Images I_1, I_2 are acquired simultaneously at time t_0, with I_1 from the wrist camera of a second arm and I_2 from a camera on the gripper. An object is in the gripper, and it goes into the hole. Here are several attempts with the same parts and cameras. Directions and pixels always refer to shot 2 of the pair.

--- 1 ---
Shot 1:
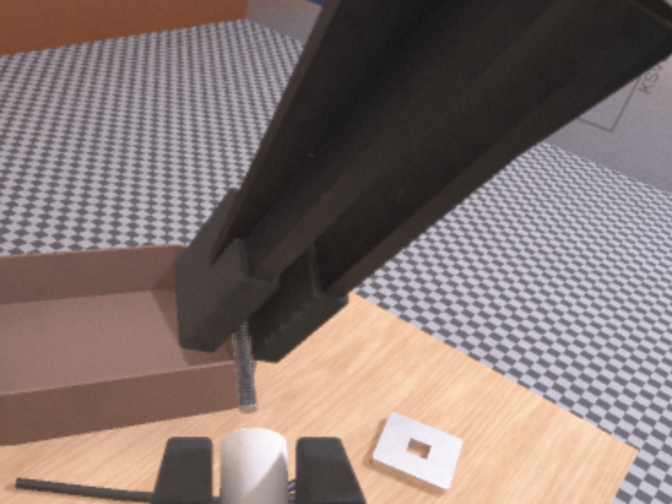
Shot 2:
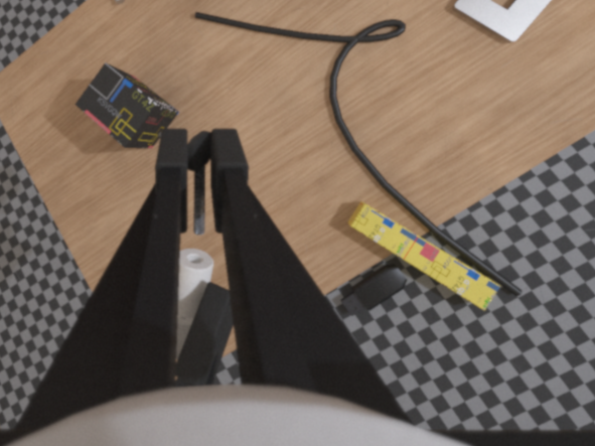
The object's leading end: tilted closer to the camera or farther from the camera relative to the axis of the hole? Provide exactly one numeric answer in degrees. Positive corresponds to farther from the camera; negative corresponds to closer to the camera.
+7

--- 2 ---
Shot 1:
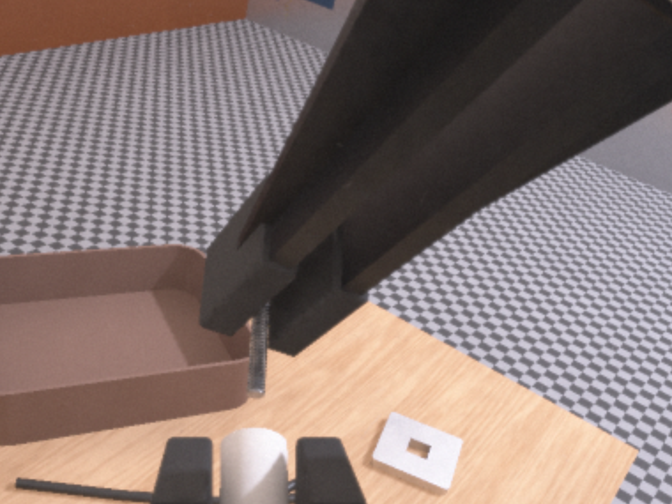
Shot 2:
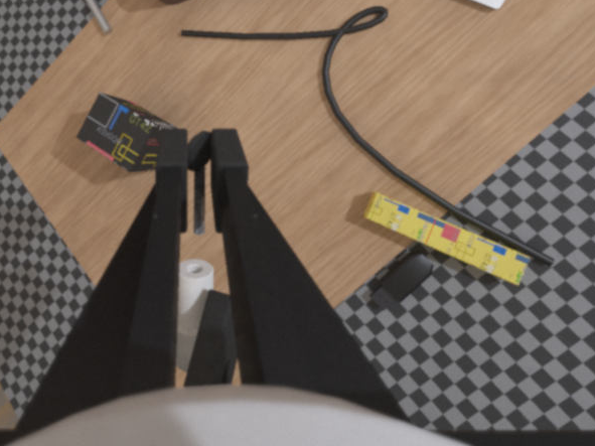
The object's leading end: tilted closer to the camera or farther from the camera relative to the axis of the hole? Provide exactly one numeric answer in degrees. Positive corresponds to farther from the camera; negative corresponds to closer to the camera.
+8

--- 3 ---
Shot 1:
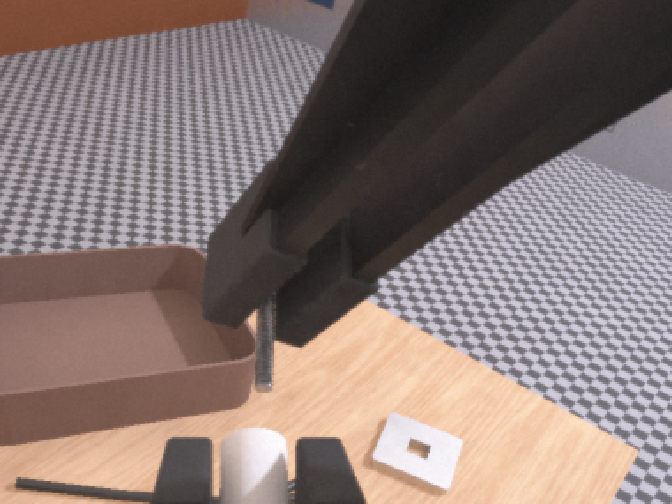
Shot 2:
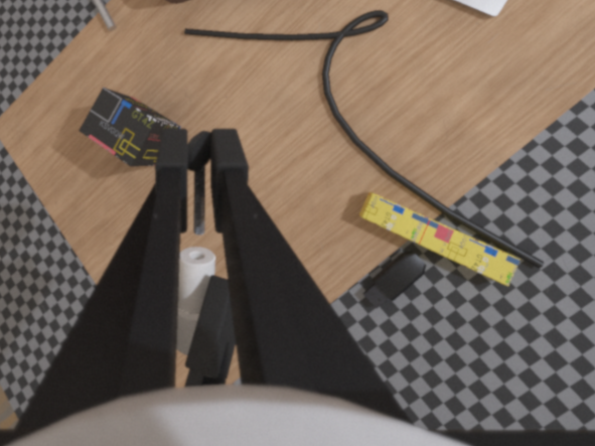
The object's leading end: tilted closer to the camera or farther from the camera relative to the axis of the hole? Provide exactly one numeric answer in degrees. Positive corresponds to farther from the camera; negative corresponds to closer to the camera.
+9

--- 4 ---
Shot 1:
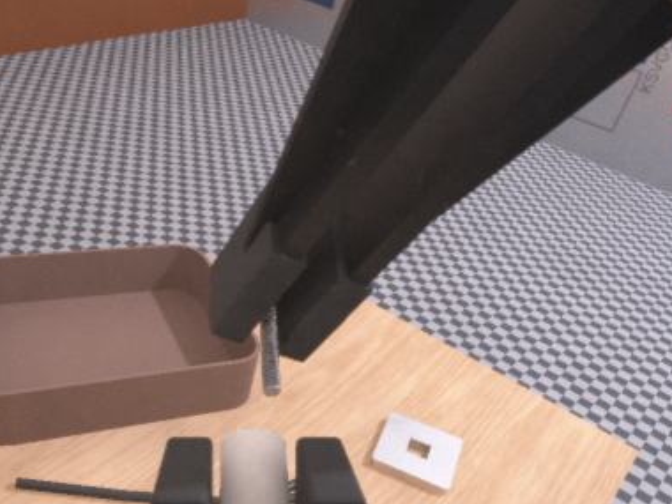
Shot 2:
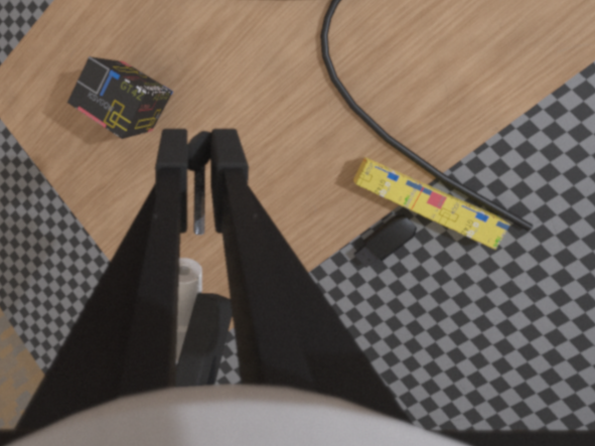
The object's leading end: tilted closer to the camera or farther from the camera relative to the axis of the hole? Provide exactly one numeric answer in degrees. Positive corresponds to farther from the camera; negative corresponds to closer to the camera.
-1
